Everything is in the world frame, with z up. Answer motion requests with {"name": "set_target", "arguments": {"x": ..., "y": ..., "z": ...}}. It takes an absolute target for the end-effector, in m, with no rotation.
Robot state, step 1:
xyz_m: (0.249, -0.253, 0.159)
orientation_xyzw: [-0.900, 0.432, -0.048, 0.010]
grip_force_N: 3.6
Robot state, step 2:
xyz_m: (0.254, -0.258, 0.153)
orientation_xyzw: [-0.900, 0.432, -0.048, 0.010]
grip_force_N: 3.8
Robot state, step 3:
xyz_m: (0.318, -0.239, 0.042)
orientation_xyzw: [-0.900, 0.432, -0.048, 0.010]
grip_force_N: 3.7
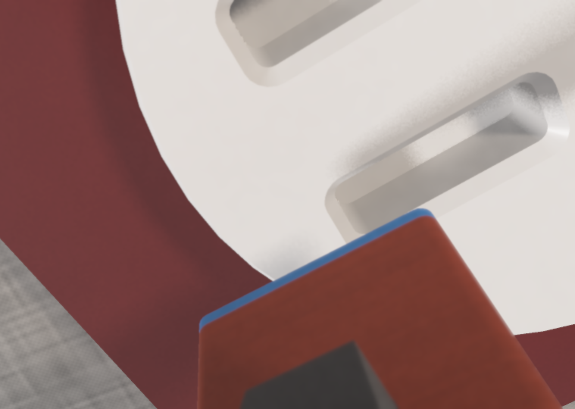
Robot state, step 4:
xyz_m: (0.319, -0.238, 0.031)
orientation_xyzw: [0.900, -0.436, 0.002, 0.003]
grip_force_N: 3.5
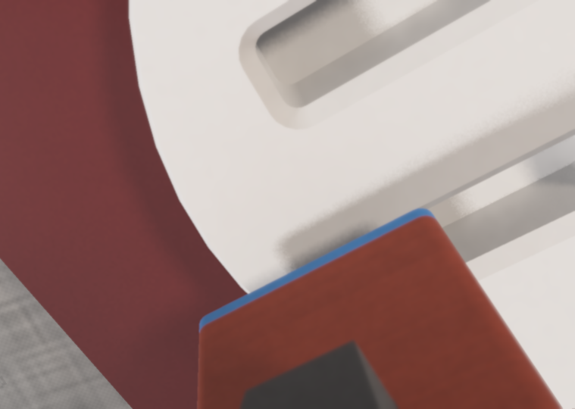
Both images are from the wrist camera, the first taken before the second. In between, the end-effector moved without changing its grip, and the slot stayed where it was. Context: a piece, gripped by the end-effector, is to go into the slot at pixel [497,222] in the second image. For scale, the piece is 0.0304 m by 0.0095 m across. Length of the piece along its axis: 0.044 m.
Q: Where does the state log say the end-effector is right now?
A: (0.319, -0.238, 0.031)

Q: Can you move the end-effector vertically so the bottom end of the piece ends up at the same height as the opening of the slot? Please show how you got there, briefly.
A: Now at (0.319, -0.238, 0.031)
Move by (0.000, 0.000, -0.008)
x: 0.319 + 0.000 = 0.319
y: -0.238 + 0.000 = -0.238
z: 0.031 - 0.008 = 0.023
Final answer: {"name": "set_target", "arguments": {"x": 0.319, "y": -0.238, "z": 0.023}}

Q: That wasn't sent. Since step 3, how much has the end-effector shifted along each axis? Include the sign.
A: (0.001, 0.001, -0.011)
